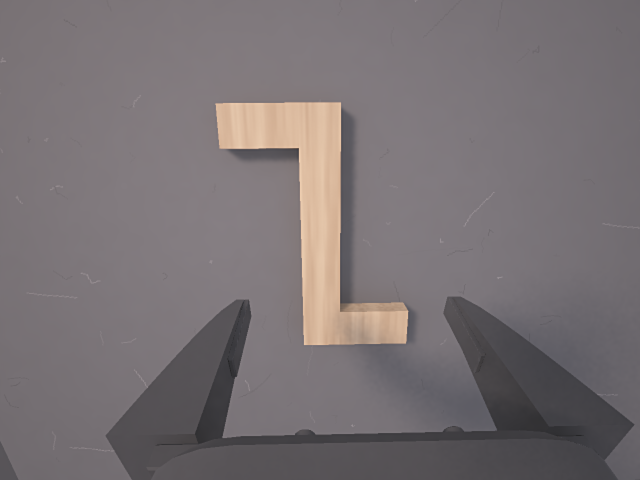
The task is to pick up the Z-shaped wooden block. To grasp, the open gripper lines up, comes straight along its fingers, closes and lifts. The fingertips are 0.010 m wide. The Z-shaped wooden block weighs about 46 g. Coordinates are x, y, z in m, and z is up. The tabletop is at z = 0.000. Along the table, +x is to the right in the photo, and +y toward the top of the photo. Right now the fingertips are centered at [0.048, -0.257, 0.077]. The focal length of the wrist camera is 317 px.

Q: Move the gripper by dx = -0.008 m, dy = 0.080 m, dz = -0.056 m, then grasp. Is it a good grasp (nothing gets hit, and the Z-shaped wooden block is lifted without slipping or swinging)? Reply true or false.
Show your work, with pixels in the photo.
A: Open fingertips: [247, 126] and [404, 125]
Their height above the table: 0.021 m
Way in: clear.
Between the pads: nothing. They close 0.008 m short of it.
Answer: false
